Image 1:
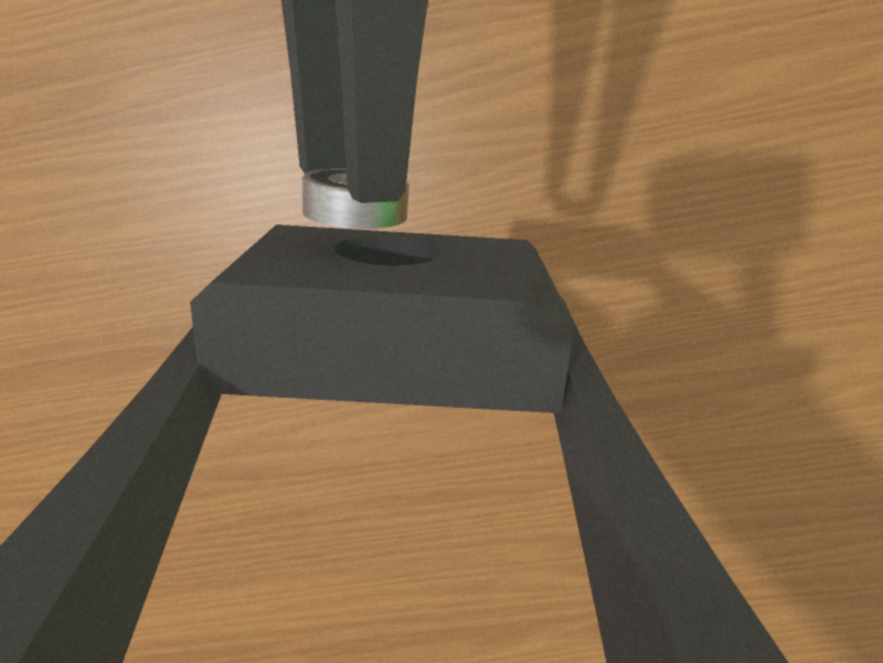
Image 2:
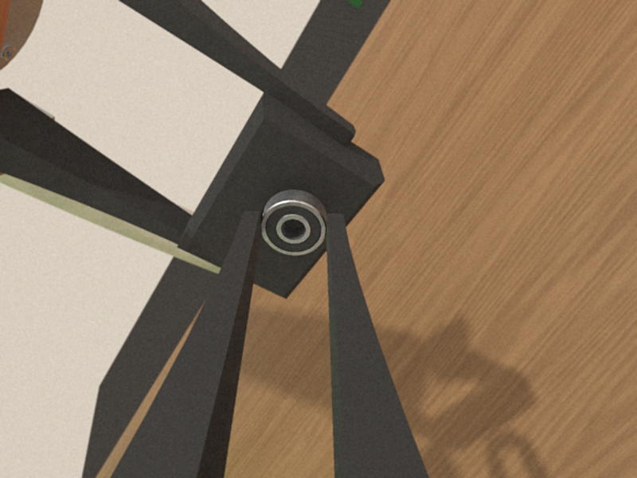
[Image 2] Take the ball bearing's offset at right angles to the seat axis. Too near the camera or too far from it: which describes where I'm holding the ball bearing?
Too near the camera.
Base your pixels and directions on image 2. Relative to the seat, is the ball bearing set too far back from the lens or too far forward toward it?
Too far forward toward the lens, 5.5 mm.
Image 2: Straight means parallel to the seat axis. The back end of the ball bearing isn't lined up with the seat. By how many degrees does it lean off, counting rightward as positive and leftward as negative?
-2°
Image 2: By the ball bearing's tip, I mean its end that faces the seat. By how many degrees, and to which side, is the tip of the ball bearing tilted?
2° to the right
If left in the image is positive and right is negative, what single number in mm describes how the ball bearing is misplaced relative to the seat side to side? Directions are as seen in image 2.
-0.9 mm
